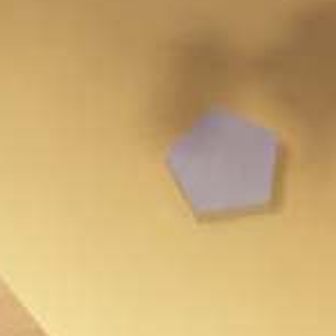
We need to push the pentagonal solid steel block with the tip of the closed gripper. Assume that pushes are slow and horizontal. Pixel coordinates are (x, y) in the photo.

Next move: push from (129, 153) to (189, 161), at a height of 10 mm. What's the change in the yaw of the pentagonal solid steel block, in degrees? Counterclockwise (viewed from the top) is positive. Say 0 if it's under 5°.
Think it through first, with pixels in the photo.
In the photo, it goes mostly right.
The center of mass is at (225, 167).
The push's line passes through the center of mass.
Pushing right, through the center of mass, slides it with almost no turn.
Answer: 0
